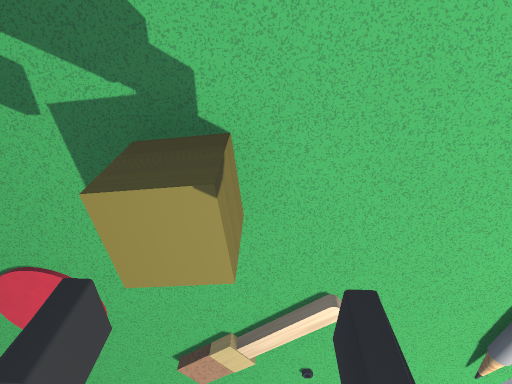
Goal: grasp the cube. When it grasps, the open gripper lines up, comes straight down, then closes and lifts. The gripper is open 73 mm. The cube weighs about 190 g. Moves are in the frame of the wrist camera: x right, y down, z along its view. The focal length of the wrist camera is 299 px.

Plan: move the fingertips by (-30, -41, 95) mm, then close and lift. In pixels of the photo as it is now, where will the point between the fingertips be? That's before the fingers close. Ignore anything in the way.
(190, 186)

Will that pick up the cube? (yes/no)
yes
